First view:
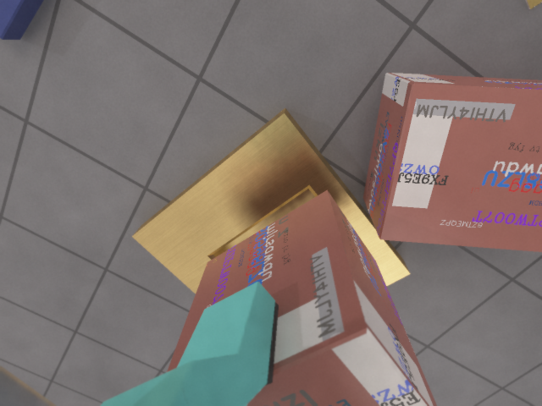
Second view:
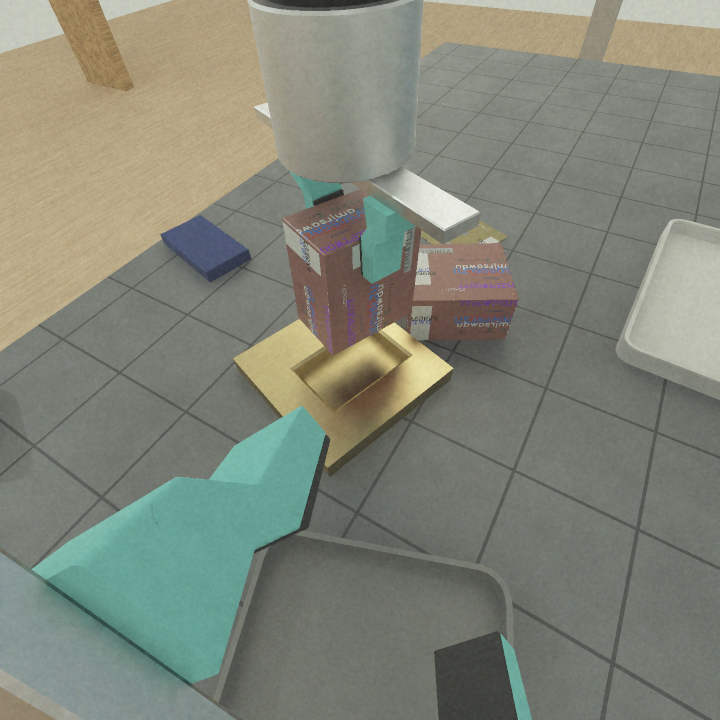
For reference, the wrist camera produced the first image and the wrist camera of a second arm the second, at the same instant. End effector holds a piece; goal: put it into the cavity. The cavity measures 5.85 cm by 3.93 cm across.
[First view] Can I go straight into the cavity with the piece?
No. Swing the piece's back end 2 deg left, pivoting on its leading end. Roll it 4 deg counterclockwise, as seen from its back end. Move the piece 3.1 mm left and 14.2 mm to the far side. Then guide it straight in.
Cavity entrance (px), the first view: (283, 253)
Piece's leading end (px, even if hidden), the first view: (290, 260)
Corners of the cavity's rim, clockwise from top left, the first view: (212, 256), (308, 190), (359, 251), (263, 306)
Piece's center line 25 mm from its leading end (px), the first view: (291, 305)
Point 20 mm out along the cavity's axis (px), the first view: (281, 281)
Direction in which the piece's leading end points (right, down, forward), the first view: [0.04, -0.42, 0.91]
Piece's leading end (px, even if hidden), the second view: (355, 316)
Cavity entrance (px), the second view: (351, 361)
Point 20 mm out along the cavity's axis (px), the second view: (349, 339)
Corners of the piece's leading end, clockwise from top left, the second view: (300, 318), (374, 282), (410, 313), (333, 355)
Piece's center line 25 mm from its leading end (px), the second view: (354, 282)
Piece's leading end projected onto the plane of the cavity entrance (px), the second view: (357, 343)
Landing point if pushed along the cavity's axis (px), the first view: (291, 228)
